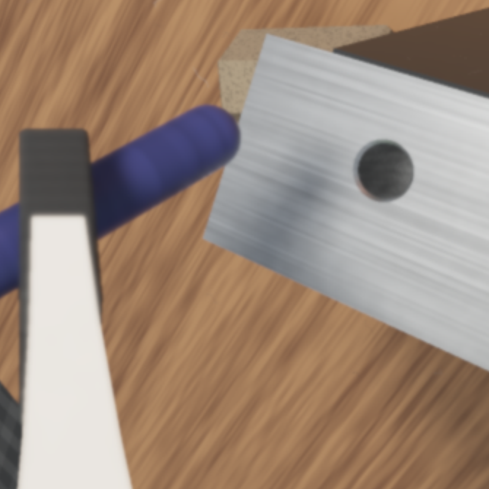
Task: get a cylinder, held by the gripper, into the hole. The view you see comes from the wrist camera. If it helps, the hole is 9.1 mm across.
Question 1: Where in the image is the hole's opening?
(382, 170)

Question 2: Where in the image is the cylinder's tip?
(230, 124)

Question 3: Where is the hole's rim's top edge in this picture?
(386, 143)

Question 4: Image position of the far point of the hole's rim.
(356, 166)

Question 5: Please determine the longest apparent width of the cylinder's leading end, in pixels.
30 px

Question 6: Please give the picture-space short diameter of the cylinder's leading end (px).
18 px

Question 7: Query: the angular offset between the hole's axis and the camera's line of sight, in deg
23 deg

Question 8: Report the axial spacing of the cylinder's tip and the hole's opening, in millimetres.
45.3 mm

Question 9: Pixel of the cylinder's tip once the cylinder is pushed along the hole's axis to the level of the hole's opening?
(368, 149)

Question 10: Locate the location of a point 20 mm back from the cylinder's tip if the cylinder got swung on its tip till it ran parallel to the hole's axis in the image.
(147, 109)

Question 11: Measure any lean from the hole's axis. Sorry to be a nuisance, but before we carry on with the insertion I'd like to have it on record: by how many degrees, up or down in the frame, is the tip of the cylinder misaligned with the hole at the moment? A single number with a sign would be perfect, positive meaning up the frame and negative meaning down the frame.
+30°

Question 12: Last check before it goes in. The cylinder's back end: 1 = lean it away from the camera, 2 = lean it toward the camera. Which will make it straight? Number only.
2

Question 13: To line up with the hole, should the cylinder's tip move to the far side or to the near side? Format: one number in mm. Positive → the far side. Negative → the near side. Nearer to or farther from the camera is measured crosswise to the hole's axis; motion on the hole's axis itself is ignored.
-2.9

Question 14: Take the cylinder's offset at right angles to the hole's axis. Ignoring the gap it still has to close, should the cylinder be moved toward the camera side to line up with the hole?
Yes
